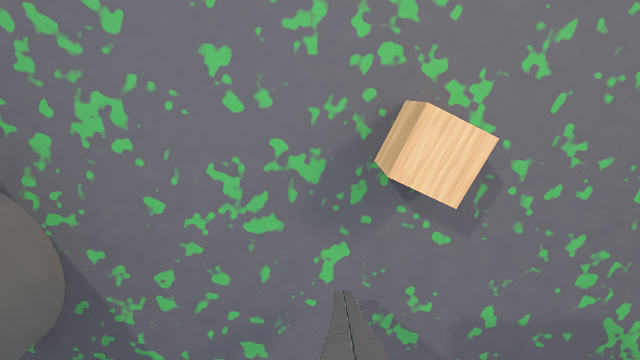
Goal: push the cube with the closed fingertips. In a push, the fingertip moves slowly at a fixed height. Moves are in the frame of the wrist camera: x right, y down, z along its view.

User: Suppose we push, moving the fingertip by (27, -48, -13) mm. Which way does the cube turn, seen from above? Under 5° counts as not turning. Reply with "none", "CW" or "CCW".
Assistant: none
